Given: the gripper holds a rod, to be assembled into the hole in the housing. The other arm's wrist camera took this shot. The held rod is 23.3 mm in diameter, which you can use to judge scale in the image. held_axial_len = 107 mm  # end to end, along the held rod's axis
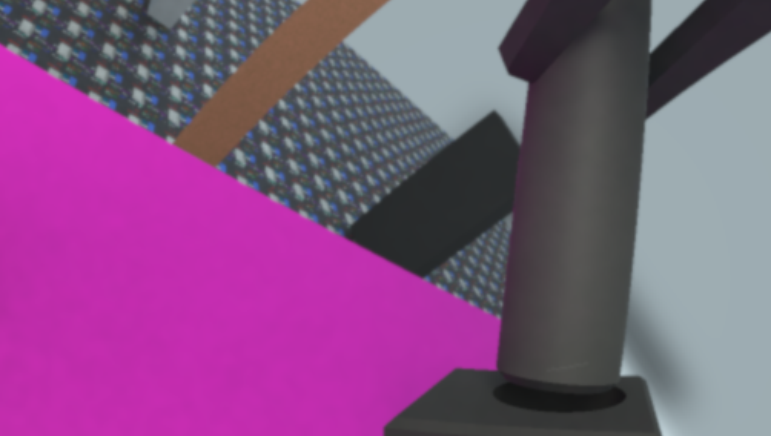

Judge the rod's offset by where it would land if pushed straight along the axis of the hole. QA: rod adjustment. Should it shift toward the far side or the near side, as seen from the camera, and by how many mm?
Near side, 2.6 mm

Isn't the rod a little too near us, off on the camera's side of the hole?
No

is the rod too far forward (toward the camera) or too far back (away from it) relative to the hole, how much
too far back, 2.6 mm

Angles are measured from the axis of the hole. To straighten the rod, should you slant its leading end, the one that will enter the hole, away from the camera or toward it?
away

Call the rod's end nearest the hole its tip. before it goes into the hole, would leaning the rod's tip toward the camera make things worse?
yes

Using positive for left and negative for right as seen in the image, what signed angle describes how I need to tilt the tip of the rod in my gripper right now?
-5°

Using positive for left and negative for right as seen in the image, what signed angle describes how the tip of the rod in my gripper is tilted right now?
5°

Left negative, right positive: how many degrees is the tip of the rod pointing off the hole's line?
-5°
